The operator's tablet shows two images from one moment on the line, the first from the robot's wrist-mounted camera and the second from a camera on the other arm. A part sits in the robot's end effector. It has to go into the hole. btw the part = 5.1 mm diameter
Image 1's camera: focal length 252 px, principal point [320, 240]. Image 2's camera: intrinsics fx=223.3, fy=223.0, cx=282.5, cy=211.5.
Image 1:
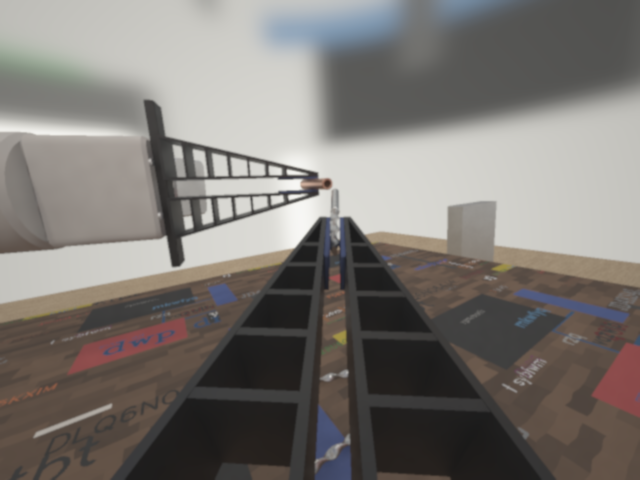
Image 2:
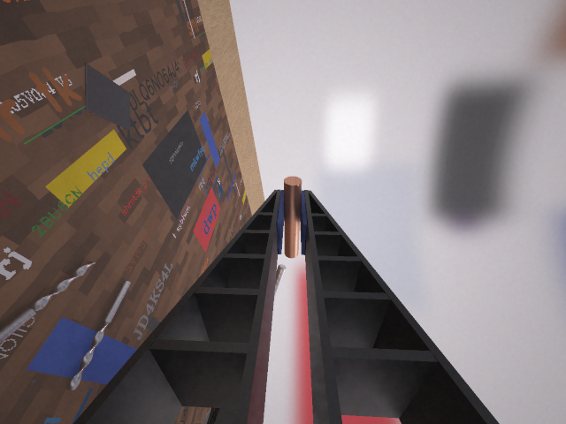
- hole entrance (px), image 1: [327, 183]
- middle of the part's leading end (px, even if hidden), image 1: [335, 192]
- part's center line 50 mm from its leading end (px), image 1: [334, 227]
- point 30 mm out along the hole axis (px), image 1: [348, 183]
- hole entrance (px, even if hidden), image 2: [291, 253]
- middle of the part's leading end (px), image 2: [282, 265]
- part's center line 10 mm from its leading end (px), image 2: [277, 279]
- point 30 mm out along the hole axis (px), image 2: [290, 283]
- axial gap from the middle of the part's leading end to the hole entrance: 11.9 mm
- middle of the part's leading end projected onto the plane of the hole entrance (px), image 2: [282, 253]
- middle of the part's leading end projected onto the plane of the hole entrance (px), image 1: [327, 191]
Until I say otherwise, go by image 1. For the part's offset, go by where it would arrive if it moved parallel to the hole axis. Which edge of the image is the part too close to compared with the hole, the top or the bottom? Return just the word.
bottom
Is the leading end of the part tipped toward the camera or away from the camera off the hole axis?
away
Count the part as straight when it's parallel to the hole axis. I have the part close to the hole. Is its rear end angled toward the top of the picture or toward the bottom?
Bottom
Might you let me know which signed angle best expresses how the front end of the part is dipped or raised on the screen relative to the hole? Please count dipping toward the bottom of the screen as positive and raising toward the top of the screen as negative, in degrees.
-19°
